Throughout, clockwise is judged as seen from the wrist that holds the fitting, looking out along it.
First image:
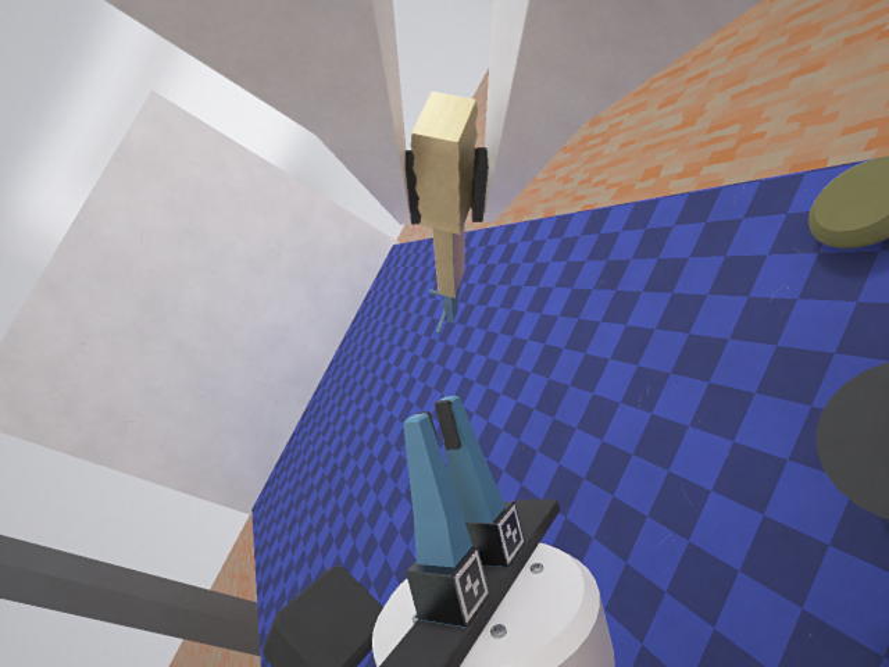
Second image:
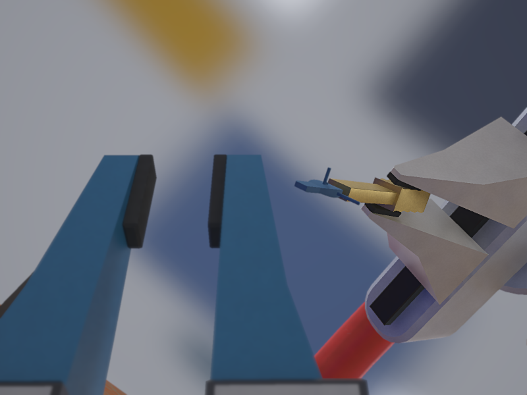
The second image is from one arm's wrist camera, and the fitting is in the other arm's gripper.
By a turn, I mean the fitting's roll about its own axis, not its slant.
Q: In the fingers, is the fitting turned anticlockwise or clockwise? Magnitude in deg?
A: 20 degrees clockwise
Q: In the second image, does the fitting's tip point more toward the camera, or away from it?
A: toward
